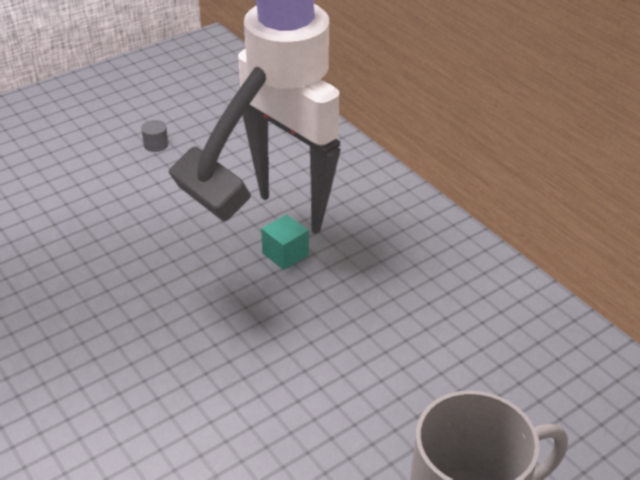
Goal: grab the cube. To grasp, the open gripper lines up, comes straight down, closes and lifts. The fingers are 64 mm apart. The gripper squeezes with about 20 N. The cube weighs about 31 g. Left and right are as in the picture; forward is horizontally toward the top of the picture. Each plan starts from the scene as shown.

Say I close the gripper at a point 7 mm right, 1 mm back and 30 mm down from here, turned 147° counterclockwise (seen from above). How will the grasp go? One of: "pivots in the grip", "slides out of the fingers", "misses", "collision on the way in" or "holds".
slides out of the fingers

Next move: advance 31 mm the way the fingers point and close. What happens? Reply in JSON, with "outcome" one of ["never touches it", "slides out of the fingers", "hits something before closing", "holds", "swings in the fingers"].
{"outcome": "holds"}

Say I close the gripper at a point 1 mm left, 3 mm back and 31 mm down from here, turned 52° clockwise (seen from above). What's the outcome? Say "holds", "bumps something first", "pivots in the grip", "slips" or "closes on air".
holds
